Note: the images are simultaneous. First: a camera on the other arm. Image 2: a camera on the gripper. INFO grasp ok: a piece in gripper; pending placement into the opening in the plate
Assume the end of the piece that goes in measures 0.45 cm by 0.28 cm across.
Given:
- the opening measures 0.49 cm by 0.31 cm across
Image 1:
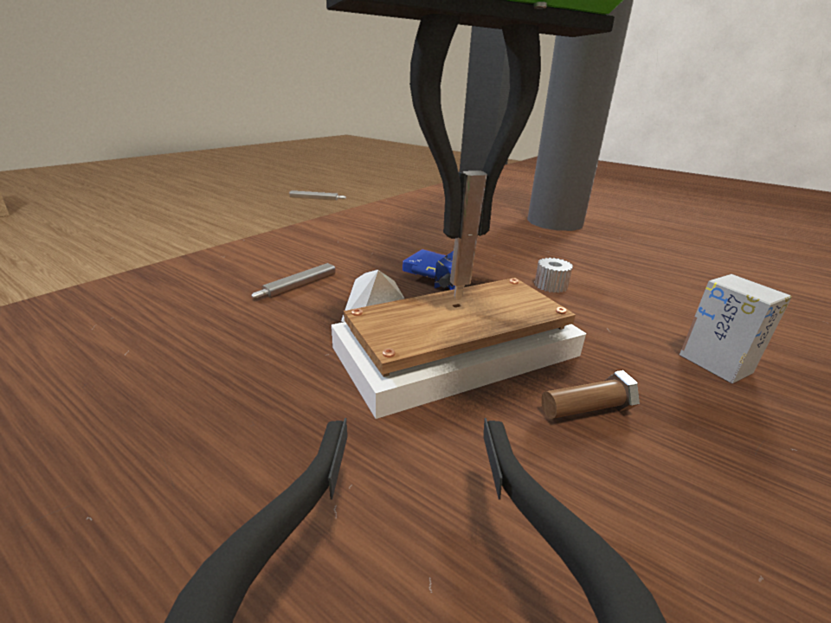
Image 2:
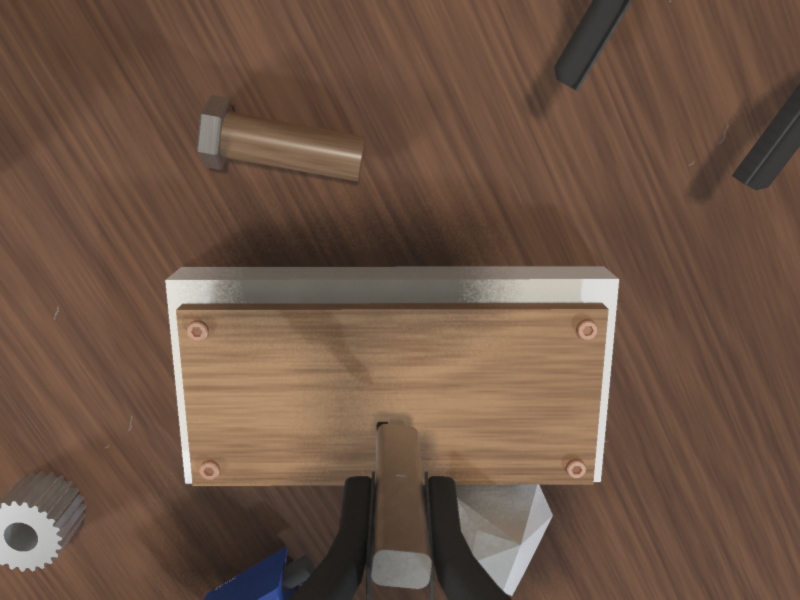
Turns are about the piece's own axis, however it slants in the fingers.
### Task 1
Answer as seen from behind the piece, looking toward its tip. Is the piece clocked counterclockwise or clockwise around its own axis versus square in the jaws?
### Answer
clockwise
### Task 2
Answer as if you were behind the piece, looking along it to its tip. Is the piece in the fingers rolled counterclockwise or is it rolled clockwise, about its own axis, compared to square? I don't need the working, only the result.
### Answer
clockwise
